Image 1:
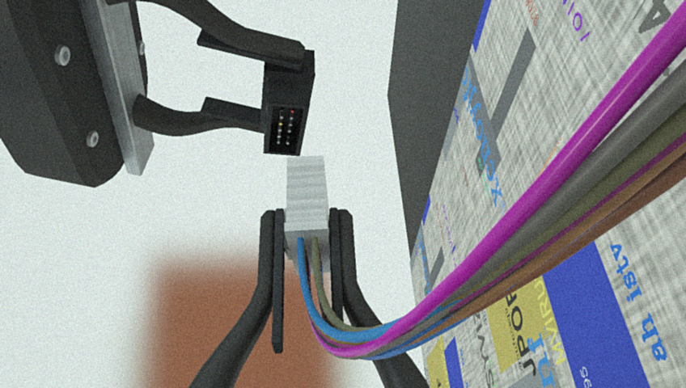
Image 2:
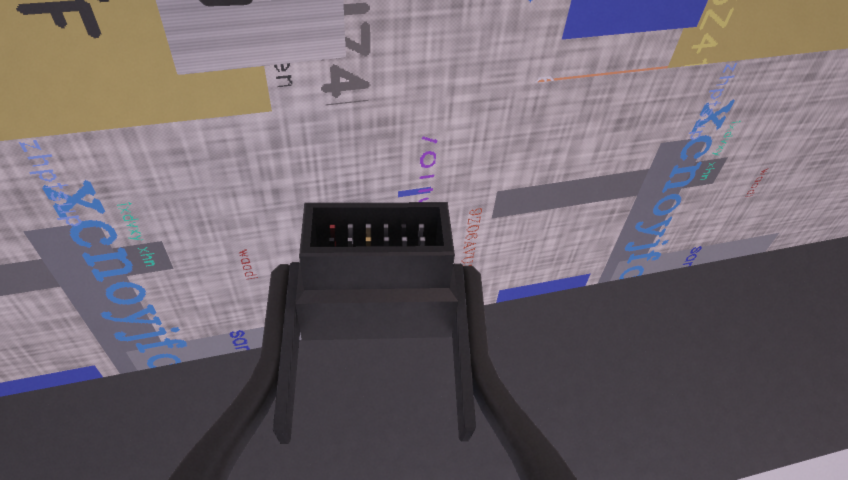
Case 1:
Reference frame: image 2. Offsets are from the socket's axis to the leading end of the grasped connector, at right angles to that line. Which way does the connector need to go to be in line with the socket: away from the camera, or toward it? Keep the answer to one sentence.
It needs to go toward the camera.

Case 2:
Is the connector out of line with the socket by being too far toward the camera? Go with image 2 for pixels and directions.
No

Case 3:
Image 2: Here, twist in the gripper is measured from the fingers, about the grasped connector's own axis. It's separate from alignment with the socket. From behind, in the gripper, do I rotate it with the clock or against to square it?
with

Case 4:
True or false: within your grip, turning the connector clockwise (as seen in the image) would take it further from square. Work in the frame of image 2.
False

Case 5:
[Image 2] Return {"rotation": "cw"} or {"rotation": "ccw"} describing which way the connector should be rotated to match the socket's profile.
{"rotation": "cw"}

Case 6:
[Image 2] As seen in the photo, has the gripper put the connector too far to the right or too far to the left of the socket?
It has put it too far to the left.
